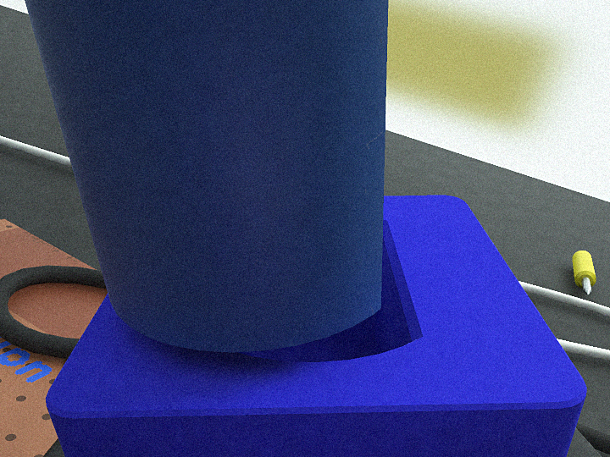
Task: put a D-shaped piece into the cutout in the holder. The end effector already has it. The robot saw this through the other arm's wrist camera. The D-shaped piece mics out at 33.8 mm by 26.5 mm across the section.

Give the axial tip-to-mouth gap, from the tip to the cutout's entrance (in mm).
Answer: 3.2 mm
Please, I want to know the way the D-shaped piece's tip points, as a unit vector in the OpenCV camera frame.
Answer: [0.04, 0.86, 0.51]
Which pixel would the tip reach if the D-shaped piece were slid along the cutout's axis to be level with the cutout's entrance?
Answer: [261, 286]
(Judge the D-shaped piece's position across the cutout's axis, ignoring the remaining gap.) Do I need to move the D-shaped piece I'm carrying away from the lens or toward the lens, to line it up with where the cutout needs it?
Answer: I need to move it away from the lens.
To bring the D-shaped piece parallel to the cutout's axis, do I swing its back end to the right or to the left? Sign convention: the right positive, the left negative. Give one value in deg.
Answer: 1.5
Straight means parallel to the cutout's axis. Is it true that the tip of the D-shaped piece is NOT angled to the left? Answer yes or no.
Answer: yes
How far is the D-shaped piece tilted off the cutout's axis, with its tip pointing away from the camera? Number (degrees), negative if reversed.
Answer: -0.3
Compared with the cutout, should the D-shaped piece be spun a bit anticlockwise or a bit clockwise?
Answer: clockwise
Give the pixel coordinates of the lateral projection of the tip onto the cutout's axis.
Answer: [313, 246]
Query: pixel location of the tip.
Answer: [259, 263]
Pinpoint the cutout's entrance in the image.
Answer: [314, 269]
